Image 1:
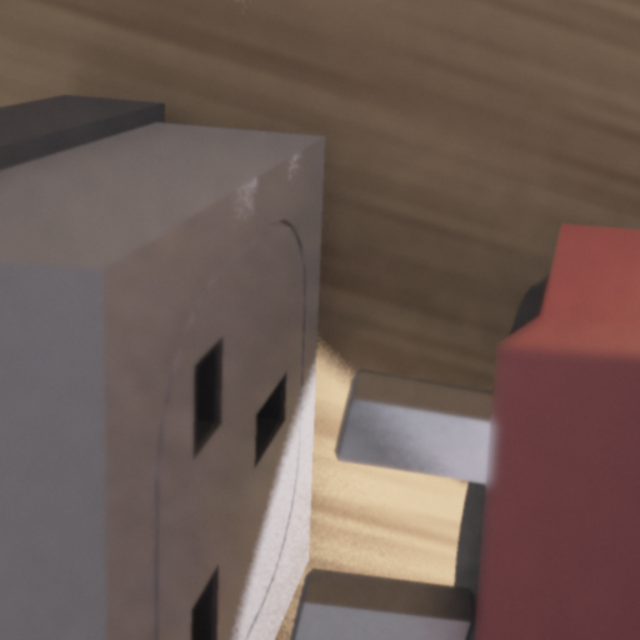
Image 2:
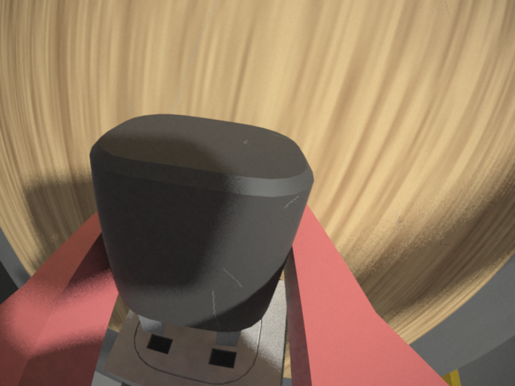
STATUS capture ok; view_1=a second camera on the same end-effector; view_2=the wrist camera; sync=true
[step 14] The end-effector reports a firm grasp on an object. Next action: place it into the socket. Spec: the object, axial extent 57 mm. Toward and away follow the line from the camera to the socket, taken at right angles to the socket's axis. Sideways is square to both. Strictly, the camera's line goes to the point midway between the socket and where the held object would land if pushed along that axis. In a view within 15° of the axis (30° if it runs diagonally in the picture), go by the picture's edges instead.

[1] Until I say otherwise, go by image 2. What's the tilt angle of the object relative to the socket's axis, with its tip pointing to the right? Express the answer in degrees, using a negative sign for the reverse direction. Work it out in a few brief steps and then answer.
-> Tip at (194, 310)
50 mm back along its center line: (201, 169)
If it were straight, that would be at (151, 177)
The difference has a component of 50.8 px to the right
At about 5.04 px/mm, that's 50.8 / 5.04 = 10.1 mm
Its rear end leans asin(10.1 / 50) = 12° that way, so its tip points to the left
Final answer: -12

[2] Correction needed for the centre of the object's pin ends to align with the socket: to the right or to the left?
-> Left

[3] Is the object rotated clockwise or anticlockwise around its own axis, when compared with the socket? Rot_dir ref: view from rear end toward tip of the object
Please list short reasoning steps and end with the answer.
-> Across its tip, its midline runs from (152, 302) to (237, 316)
Matched to the socket, that would run from (154, 298) to (237, 321)
So it's rolled about 7° anticlockwise
Final answer: Anticlockwise

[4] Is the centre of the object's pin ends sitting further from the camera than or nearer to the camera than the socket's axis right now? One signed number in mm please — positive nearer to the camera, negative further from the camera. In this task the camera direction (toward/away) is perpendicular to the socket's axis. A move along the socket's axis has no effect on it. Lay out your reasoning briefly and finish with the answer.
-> Image 2: tip at (194, 310), socket at (197, 327)
Image 1: tip at (336, 447), socket at (246, 455)
Let g be the gap along the axis, d the offset away from image 2's camera, and s the offset to the right in image 2
s ≈ 1.5 mm
In image 2 it looks 5.4 mm out along the axis: 0.46 g + 0.89 d - 0.02 s = 5.4
In image 1 it looks 8.4 mm out along the axis: 0.96 g + 0.11 d + 0.26 s = 8.4
Solving: g = 8.1 mm, d = 1.9 mm
Final answer: -1.9
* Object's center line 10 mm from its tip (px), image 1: (434, 463)
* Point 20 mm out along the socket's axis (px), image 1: (452, 467)
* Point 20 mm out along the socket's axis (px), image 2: (184, 298)
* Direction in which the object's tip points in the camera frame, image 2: [-0.18, 0.86, 0.48]
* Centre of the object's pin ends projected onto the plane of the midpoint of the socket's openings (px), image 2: (199, 321)
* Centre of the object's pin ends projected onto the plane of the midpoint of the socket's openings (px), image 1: (254, 443)

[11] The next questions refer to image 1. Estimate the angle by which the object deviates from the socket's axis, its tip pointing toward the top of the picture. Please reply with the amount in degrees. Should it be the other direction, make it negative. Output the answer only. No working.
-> 5

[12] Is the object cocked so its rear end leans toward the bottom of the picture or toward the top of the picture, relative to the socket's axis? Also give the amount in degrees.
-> Down, 5°

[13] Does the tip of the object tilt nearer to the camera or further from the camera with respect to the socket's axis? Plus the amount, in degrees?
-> Nearer, 10°

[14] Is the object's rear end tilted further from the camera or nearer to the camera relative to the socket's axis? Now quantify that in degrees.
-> Further, 10°
